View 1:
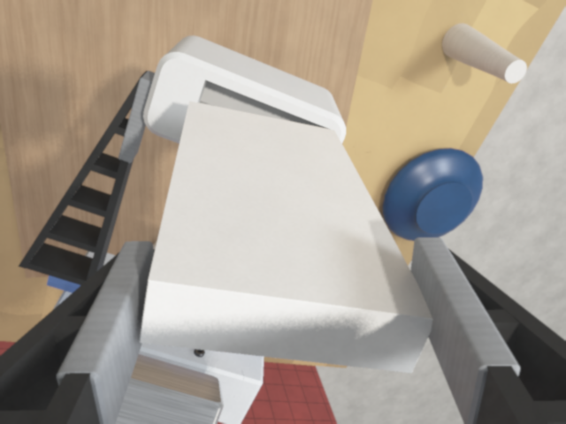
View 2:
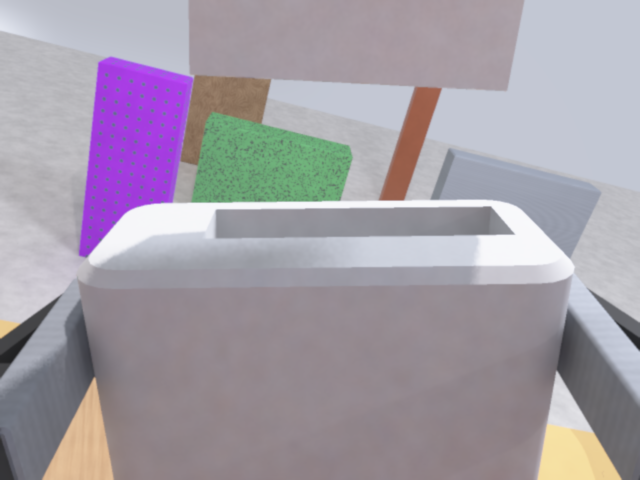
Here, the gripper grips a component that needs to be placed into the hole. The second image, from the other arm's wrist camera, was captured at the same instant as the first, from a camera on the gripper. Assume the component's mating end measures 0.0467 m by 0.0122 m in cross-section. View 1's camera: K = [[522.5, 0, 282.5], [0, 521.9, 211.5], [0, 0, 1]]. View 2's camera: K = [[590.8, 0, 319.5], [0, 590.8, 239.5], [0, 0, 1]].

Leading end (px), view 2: (347, 77)
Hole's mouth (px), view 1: (262, 122)
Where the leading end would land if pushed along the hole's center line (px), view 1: (261, 114)
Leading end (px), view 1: (259, 133)
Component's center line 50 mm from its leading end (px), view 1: (271, 205)
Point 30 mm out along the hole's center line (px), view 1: (261, 150)
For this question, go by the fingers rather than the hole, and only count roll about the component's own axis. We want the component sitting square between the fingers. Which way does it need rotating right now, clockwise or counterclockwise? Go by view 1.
It needs rotating counterclockwise, by 14°.
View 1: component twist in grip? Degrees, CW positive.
+14°
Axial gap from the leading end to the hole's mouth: 22.5 mm
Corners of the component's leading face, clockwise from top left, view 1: (189, 100), (334, 130), (324, 164), (183, 137)
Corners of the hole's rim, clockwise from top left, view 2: (215, 209), (491, 206), (516, 235), (202, 238)
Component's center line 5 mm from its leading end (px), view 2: (350, 43)
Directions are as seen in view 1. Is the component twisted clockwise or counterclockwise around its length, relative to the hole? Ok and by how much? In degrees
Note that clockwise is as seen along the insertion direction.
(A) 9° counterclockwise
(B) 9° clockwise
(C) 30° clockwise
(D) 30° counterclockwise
A
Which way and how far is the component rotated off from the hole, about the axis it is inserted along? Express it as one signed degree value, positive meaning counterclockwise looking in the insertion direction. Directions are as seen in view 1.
+9°
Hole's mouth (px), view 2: (356, 221)
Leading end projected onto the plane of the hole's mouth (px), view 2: (345, 216)
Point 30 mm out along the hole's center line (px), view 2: (359, 26)
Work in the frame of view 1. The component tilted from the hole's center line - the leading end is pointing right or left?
Left
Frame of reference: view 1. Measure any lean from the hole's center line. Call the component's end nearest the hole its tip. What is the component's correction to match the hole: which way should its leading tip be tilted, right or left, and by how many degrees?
Right, 4 degrees
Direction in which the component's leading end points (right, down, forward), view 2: [-0.07, 0.92, 0.38]
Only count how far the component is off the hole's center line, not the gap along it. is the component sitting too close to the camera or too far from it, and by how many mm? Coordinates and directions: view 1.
too close to the camera, 2.7 mm
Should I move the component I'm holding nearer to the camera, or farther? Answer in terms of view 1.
I should move it farther.
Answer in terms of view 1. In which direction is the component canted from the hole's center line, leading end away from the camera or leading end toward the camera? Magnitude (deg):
Toward, 2°
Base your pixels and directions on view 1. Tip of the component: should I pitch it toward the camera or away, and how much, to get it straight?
Away, 2°
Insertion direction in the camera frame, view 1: [-0.02, -0.44, 0.90]
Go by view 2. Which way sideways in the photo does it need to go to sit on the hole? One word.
right
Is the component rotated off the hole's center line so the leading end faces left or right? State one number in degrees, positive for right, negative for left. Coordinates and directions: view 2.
-5
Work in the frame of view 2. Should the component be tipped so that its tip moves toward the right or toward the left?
Its tip should move toward the right.
